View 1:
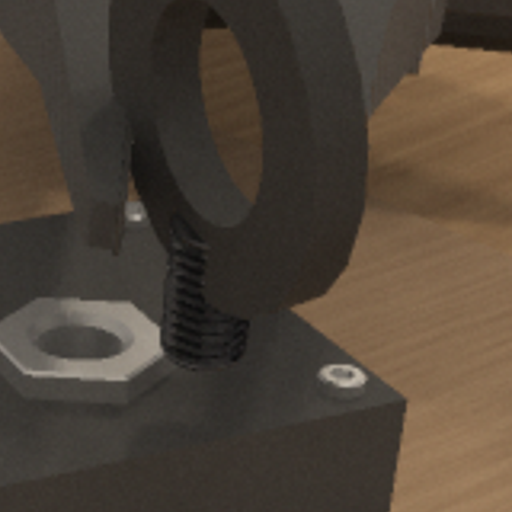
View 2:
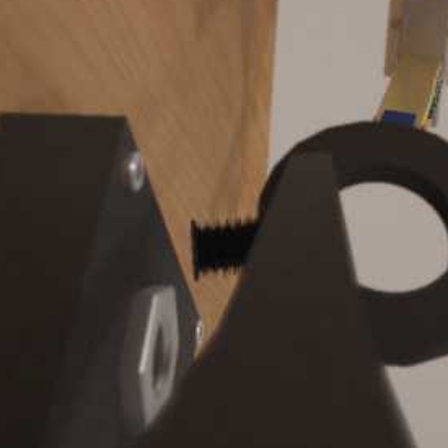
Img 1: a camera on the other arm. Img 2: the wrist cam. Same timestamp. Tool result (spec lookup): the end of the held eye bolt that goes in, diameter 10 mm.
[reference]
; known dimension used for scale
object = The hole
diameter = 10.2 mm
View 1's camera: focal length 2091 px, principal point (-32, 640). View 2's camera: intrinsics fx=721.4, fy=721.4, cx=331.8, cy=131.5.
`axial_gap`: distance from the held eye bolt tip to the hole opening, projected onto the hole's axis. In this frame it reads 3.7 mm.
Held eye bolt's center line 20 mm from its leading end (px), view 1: (219, 196)
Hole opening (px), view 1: (80, 335)
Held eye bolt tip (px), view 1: (202, 345)
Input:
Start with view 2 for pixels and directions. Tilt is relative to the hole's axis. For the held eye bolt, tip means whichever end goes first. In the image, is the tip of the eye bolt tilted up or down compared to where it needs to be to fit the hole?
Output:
down
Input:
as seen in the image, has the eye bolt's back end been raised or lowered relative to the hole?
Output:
it's been raised.
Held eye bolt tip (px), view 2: (192, 250)
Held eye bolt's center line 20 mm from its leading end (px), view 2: (318, 239)
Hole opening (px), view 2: (162, 355)
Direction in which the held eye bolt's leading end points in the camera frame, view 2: [-0.98, 0.06, -0.18]
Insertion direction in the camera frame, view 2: [-1.00, -0.03, 0.01]
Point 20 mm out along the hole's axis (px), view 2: (293, 360)
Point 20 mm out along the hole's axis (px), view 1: (90, 172)
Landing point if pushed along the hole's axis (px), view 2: (168, 249)
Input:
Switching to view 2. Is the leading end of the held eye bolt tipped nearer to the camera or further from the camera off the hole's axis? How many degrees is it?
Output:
Nearer, 9.8 degrees
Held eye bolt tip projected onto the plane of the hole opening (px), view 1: (199, 375)
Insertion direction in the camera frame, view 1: [-0.02, 0.82, 0.57]
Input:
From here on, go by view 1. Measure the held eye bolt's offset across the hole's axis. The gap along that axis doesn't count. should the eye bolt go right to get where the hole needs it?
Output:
no
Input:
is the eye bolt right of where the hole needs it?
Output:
yes
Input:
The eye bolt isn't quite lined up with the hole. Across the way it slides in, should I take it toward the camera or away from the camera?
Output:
away
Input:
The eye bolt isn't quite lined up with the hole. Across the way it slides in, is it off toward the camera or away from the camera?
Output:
toward
